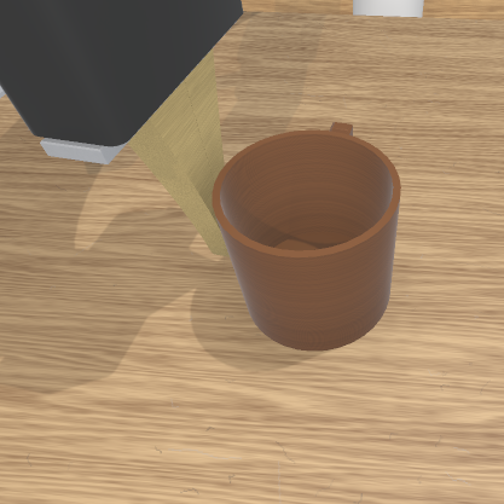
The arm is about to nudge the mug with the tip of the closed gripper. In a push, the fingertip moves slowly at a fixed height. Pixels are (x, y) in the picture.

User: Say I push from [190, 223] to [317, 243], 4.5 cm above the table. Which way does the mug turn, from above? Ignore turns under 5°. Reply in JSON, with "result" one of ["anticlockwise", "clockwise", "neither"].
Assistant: {"result": "anticlockwise"}
